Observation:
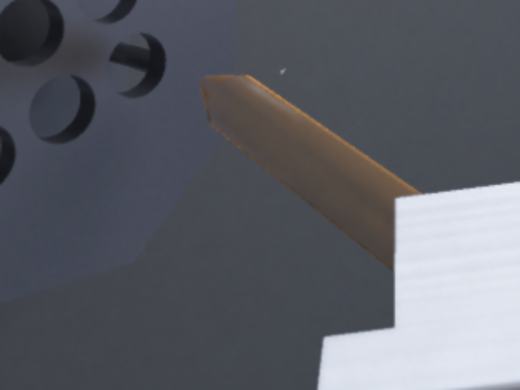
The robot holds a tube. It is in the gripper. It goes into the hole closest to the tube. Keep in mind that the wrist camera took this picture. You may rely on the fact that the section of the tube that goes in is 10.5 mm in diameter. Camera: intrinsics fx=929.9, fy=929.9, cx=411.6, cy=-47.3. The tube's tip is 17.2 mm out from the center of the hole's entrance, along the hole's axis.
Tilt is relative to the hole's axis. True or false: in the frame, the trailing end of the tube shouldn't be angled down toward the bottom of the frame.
True
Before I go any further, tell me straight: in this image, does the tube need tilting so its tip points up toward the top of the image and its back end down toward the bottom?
No
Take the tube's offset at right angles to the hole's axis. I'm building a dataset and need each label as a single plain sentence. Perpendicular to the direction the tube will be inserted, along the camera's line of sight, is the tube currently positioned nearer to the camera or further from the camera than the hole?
It is positioned further from the camera.
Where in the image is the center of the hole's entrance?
(137, 65)
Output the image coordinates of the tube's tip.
(206, 82)
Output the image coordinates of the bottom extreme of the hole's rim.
(126, 97)
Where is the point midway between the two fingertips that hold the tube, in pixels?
(485, 278)
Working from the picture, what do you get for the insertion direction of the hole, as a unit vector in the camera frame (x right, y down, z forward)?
[-0.74, -0.09, 0.67]
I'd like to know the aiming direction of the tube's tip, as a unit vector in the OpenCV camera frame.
[-0.66, -0.27, 0.70]
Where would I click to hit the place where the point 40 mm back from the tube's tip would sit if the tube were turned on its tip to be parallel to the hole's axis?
(365, 131)
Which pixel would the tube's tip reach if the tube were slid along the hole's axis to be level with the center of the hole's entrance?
(153, 66)
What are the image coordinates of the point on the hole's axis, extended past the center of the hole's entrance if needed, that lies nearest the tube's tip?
(190, 81)
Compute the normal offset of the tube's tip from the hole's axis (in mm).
3.4 mm
